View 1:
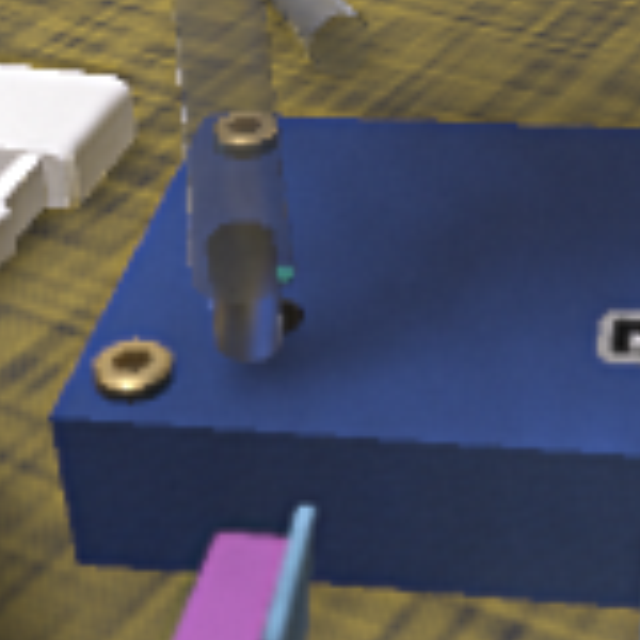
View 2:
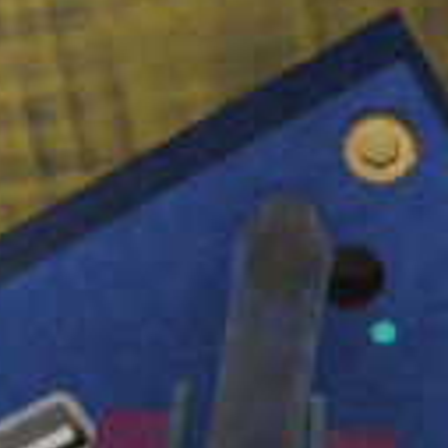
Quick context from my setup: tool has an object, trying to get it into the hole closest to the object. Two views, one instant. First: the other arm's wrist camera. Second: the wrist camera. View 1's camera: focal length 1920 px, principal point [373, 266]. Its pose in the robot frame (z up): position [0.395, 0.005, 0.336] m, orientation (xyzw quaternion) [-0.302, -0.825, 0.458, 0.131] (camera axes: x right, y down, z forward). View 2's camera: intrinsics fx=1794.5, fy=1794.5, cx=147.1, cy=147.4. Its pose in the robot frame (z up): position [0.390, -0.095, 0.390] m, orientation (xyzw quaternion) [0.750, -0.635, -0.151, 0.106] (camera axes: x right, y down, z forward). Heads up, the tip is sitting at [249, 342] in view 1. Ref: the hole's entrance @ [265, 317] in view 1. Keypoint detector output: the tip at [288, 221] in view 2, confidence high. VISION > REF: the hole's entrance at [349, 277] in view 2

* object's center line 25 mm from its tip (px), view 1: [224, 65]
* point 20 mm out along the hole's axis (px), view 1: [241, 108]
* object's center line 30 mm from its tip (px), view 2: [263, 387]
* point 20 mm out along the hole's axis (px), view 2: [352, 384]
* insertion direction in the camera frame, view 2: [0.09, -0.35, 0.93]
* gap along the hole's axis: 4 mm
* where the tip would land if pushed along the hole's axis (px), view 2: [288, 206]
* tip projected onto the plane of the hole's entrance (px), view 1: [253, 378]

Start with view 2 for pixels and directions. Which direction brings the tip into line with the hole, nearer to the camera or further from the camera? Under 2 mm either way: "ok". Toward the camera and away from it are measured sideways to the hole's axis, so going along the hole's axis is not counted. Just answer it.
further

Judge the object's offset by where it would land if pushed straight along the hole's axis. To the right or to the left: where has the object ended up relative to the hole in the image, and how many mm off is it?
To the left, 5 mm

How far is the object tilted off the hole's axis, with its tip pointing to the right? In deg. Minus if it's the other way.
2

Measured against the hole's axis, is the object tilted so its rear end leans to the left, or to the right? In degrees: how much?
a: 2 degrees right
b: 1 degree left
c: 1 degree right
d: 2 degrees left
d

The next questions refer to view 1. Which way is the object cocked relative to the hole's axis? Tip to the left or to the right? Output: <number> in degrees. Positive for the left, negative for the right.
1
